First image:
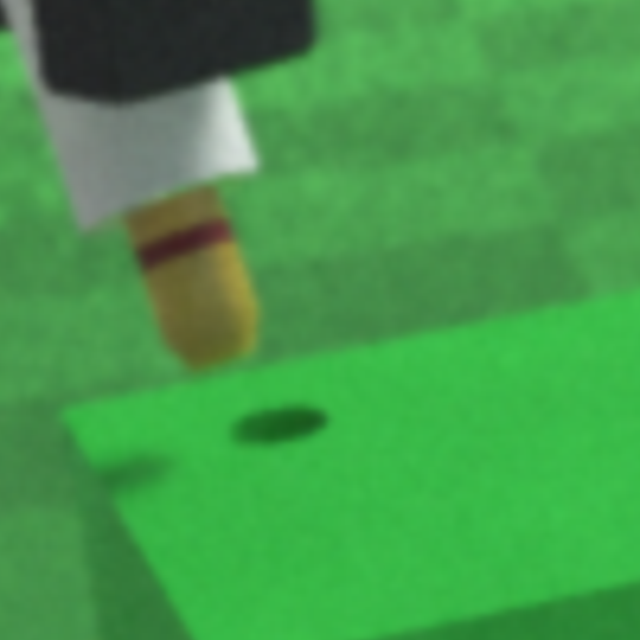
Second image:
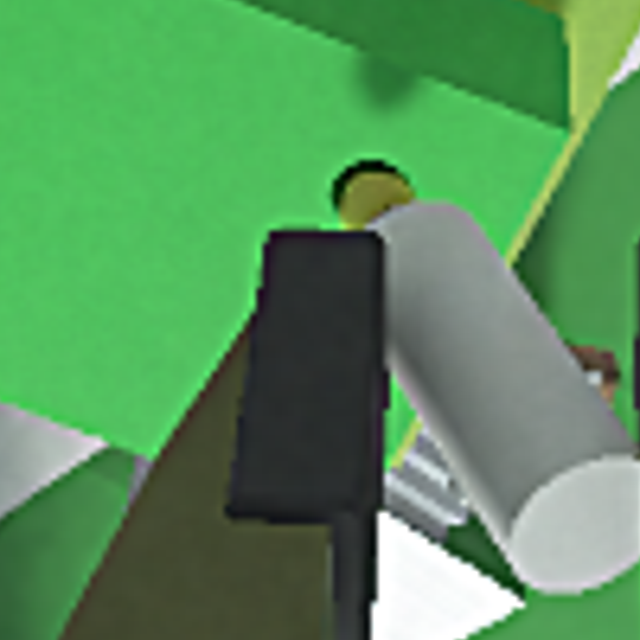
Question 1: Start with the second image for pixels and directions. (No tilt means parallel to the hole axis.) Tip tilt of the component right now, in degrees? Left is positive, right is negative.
+23°
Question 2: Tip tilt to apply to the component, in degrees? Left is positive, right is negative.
-23°
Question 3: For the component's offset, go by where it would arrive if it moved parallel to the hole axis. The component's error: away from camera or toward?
Toward the camera.
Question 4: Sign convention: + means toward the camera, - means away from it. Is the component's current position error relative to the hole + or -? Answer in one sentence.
The error is +.
